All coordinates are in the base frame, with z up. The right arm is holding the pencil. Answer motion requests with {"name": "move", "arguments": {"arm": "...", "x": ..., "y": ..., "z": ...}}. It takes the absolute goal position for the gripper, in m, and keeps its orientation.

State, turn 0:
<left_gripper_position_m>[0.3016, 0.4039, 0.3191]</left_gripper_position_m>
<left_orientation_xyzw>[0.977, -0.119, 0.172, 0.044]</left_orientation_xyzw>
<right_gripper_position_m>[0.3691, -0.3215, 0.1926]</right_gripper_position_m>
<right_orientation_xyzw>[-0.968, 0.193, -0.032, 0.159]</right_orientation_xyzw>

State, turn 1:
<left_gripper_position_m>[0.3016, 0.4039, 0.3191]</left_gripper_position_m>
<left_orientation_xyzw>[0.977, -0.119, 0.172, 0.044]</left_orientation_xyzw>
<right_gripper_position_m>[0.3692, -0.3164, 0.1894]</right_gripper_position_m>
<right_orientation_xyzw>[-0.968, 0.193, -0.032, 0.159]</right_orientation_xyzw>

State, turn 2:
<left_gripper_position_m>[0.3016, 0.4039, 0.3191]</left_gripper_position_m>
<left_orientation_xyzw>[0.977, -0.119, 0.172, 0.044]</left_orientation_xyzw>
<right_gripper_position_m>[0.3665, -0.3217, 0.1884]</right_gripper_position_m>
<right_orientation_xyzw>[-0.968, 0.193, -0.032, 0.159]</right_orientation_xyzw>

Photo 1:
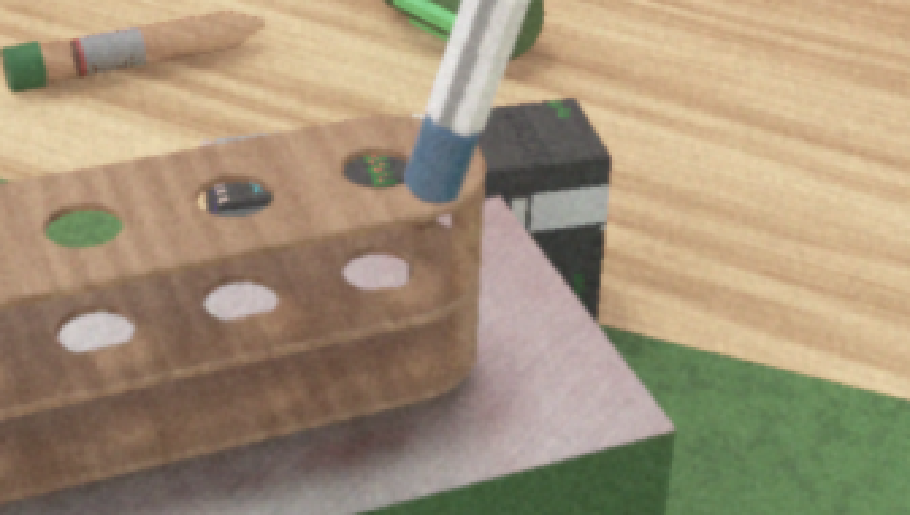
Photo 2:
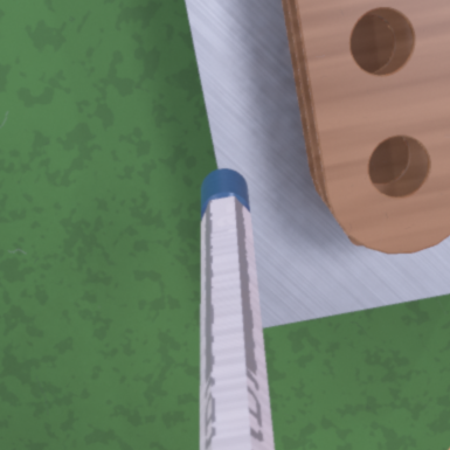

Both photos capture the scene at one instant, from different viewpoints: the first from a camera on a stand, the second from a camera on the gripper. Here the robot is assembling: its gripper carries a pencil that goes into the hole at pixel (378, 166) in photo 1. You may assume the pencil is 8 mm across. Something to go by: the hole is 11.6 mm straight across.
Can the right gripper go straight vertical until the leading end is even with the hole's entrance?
{"name": "move", "arguments": {"arm": "right", "x": 0.3665, "y": -0.3217, "z": 0.1716}}
